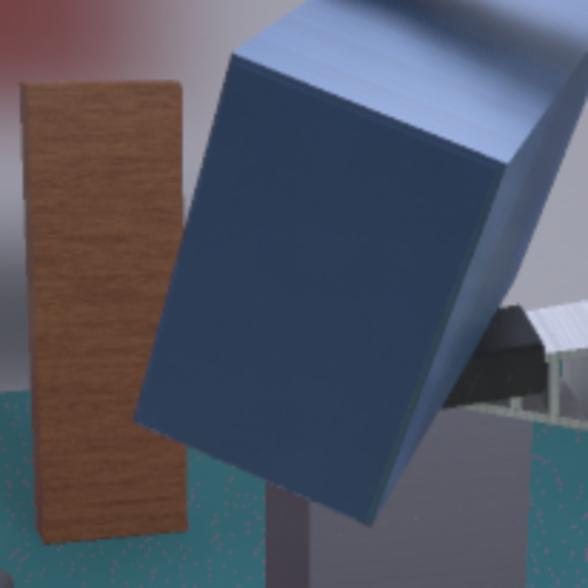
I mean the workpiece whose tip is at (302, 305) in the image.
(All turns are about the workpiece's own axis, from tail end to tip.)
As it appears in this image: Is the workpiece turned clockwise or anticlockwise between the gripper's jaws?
Clockwise
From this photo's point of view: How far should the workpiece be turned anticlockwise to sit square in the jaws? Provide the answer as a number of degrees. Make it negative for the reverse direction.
19
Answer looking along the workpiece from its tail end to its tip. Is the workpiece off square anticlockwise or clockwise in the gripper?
Anticlockwise
